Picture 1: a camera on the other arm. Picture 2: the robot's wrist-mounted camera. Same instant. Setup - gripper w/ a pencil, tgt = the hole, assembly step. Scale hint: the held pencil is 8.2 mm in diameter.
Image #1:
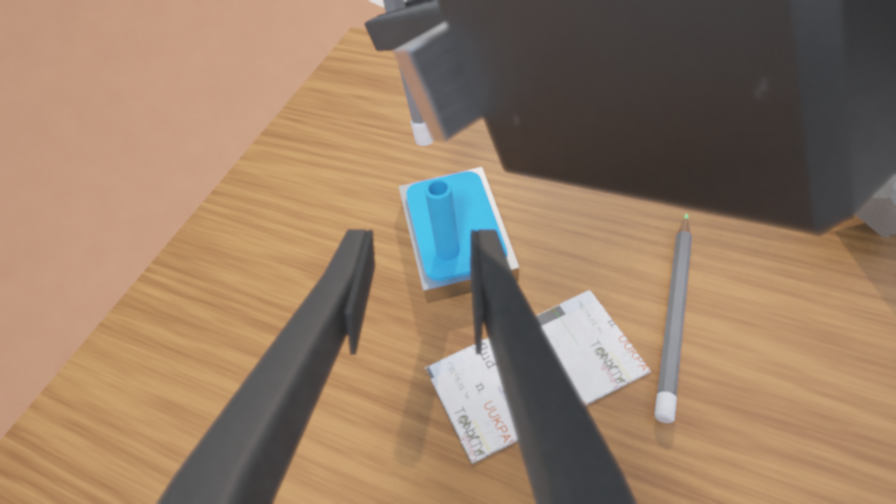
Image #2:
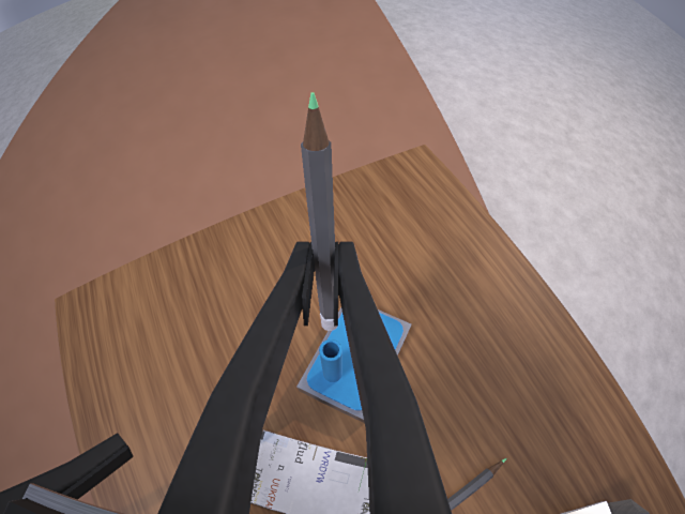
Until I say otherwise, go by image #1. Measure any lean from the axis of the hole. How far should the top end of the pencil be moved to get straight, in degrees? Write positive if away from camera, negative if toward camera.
-3.2°
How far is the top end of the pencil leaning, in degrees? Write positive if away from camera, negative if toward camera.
+3.2°
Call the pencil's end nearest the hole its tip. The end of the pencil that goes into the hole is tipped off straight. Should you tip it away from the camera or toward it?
away
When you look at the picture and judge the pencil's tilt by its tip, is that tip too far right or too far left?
The tip is too far right.
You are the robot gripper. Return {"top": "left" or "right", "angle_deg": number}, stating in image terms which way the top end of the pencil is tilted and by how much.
{"top": "left", "angle_deg": 2.6}
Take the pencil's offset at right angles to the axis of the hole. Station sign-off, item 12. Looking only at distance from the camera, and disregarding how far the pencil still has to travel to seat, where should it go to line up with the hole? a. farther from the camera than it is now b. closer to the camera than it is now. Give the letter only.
b
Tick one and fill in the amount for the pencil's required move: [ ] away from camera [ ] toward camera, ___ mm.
Toward camera, 4.0 mm
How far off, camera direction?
4.0 mm too far from the camera.
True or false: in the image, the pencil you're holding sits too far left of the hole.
True
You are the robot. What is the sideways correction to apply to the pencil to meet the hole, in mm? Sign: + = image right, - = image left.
+2.1 mm
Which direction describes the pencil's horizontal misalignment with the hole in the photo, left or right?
Left
